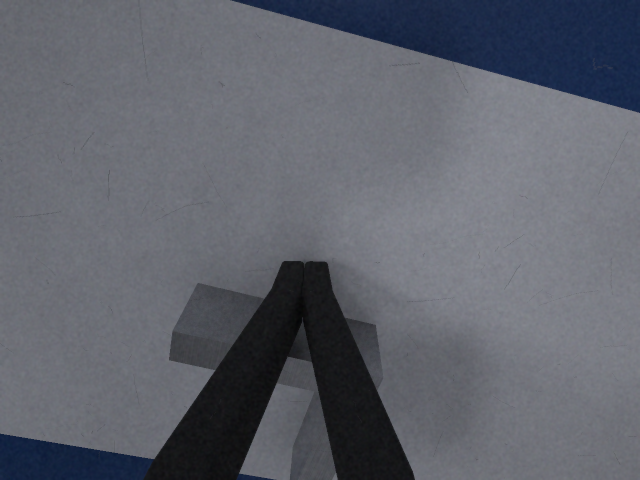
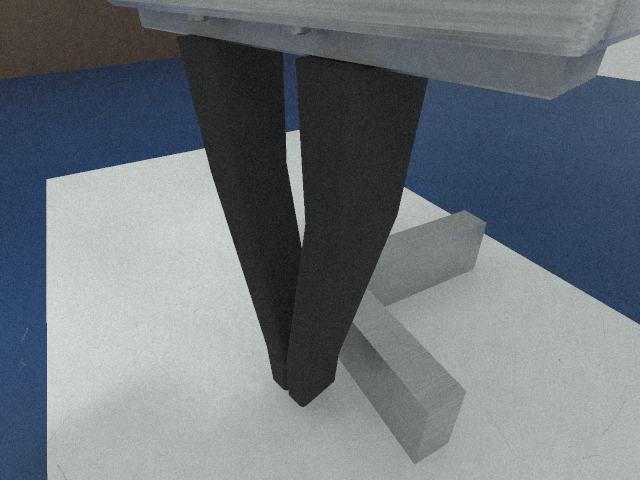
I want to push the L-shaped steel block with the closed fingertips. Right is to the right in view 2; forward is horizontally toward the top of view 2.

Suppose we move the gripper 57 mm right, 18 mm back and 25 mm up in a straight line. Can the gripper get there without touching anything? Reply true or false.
false
